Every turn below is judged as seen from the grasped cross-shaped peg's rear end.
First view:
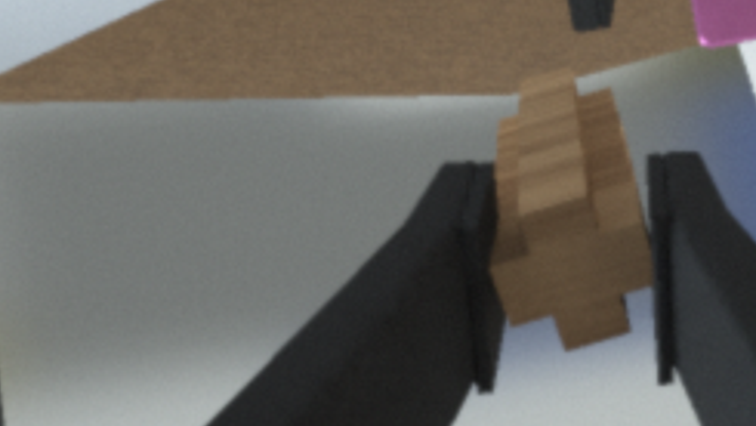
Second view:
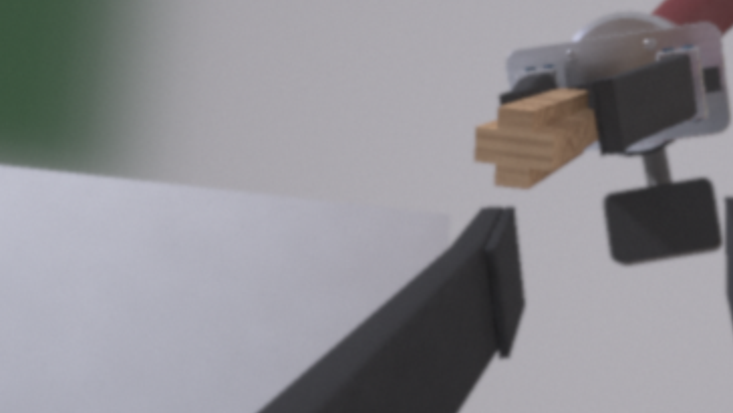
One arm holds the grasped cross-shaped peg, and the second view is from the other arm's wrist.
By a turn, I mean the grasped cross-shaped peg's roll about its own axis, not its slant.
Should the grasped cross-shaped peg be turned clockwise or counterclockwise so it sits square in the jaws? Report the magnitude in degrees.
13 deg clockwise
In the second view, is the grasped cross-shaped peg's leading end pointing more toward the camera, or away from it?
Toward
